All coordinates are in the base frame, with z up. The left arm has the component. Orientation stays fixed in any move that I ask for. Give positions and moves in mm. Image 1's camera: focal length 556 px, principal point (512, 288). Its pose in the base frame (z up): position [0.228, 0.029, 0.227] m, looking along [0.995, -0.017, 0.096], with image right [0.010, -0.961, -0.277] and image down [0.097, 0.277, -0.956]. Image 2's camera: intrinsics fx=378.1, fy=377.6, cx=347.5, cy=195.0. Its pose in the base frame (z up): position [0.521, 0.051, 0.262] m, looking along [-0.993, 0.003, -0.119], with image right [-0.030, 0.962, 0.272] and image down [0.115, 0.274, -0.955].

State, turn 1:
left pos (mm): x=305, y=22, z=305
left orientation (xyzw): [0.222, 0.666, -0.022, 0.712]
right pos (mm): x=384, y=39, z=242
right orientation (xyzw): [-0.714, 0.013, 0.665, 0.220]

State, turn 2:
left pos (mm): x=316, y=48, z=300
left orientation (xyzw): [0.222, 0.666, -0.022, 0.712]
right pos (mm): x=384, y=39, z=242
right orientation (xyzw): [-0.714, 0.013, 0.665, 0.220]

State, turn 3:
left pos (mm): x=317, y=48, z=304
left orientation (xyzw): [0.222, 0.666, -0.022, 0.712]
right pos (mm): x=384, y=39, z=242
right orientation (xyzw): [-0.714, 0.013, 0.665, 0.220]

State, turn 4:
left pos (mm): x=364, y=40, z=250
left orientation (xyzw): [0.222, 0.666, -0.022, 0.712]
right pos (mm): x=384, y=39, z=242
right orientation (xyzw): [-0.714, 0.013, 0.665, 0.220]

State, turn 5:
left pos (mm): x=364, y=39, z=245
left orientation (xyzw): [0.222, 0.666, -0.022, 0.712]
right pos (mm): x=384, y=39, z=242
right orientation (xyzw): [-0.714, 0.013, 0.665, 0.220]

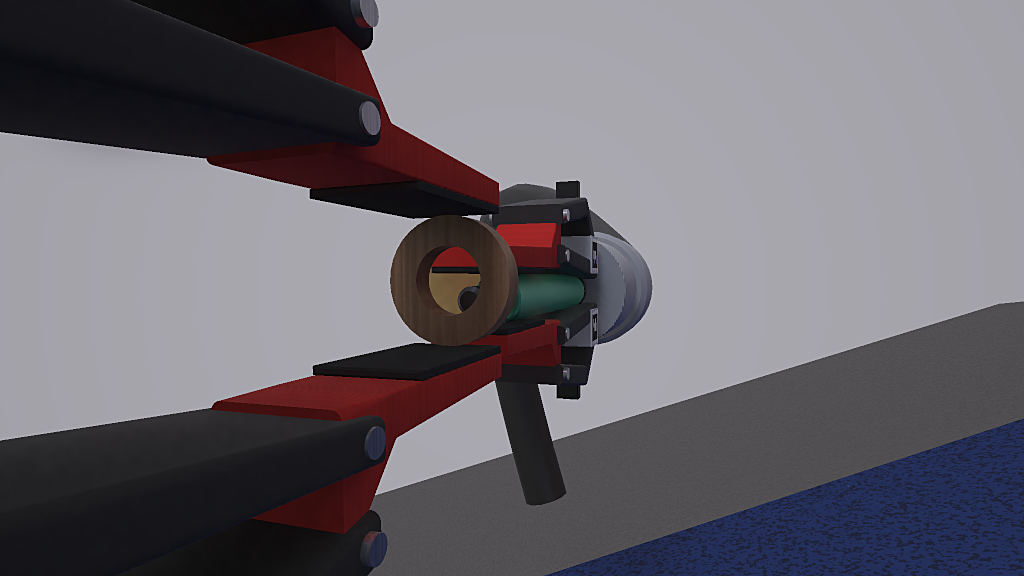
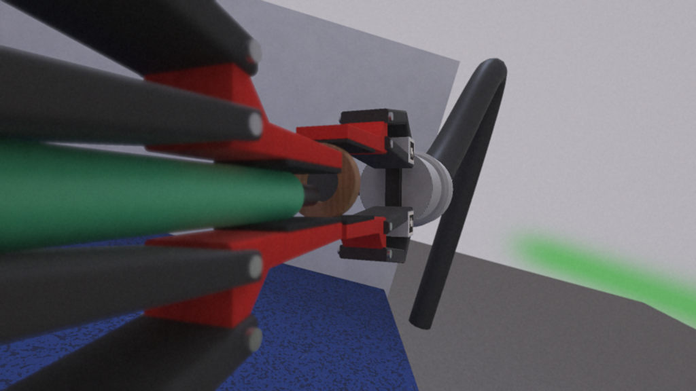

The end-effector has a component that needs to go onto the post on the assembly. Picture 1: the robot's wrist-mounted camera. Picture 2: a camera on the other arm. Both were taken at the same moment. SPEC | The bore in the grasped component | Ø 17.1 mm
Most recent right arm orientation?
[-0.714, 0.013, 0.665, 0.220]
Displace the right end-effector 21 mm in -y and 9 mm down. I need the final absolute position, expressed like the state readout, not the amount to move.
x=384, y=18, z=233
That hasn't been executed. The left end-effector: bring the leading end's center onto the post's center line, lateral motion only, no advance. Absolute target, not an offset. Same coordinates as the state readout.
x=365, y=42, z=240
